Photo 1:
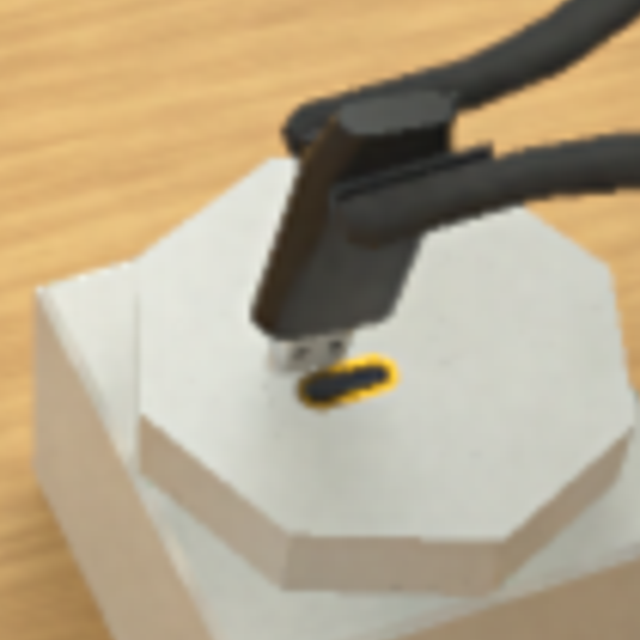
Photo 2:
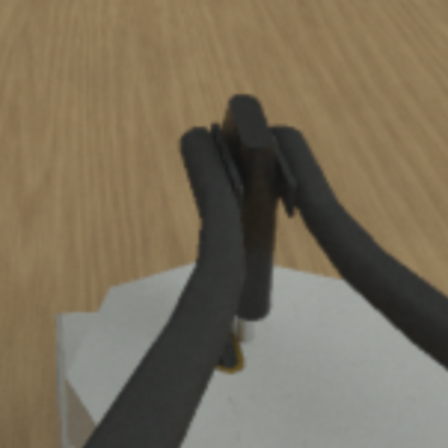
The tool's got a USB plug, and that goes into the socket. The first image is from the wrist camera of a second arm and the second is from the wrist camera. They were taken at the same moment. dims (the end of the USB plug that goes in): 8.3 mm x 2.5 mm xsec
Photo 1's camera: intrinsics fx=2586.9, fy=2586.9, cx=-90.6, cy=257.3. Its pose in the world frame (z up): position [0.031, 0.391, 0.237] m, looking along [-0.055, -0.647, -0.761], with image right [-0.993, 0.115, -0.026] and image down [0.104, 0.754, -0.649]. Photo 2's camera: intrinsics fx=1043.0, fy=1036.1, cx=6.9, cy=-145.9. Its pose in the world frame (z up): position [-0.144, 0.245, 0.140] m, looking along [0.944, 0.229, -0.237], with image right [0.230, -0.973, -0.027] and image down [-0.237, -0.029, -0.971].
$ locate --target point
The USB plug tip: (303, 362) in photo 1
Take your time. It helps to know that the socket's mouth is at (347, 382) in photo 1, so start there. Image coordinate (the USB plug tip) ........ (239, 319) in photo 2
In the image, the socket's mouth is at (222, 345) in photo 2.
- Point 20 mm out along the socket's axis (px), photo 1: (370, 244)
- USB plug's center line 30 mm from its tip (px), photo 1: (386, 137)
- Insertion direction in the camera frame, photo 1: [0.03, 0.65, 0.76]
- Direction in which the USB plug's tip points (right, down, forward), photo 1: [-0.13, 0.67, 0.73]
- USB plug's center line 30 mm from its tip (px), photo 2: (249, 139)
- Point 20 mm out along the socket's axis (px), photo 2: (226, 212)
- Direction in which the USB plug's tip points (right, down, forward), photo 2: [0.04, 0.92, 0.39]
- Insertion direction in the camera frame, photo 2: [0.03, 0.97, 0.24]
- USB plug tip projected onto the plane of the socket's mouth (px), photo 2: (238, 328)
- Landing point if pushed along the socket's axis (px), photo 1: (302, 370)
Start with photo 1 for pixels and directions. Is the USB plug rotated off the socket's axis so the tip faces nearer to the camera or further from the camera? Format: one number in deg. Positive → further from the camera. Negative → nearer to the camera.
-4.1
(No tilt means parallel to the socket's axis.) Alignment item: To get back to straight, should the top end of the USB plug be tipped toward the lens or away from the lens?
The top end should be tipped 4.1° toward the lens.
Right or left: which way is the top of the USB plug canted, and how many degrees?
Right, 8.1 degrees
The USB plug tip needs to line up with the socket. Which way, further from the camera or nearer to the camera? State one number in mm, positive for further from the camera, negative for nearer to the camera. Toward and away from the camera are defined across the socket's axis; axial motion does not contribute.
-0.6
